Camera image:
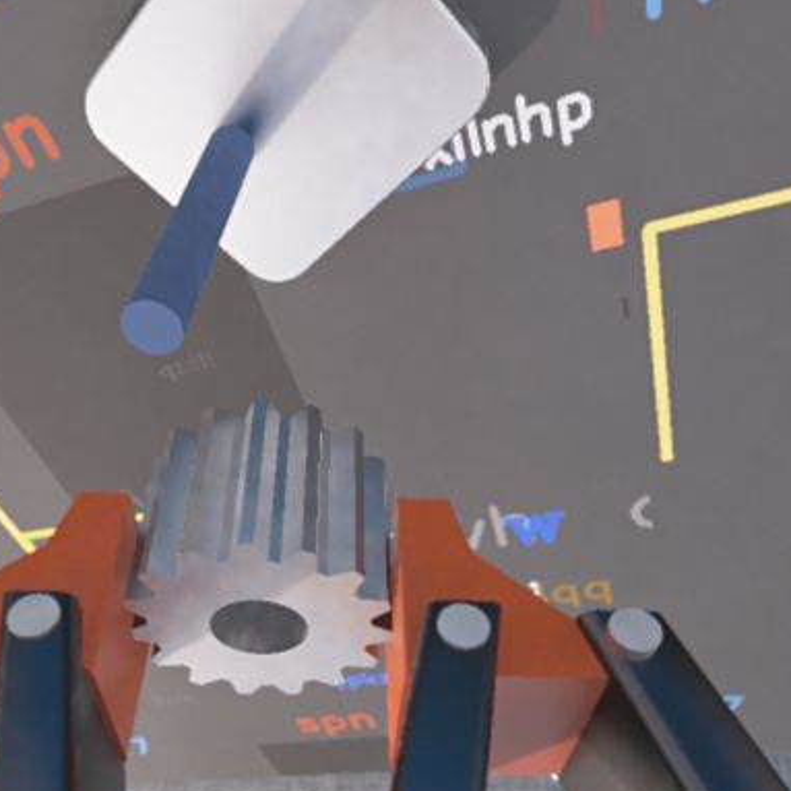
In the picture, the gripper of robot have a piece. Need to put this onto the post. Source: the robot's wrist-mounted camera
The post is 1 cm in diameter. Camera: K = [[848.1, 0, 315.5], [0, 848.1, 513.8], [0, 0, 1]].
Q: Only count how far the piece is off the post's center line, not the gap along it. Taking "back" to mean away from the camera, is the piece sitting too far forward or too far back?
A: too far forward

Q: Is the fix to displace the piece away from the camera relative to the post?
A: Yes
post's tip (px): [151, 328]
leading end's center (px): [271, 487]
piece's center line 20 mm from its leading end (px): [259, 625]
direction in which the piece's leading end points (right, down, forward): [0.03, -0.76, 0.65]
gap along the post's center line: 36.0 mm
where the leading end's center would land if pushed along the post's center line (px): [308, 320]
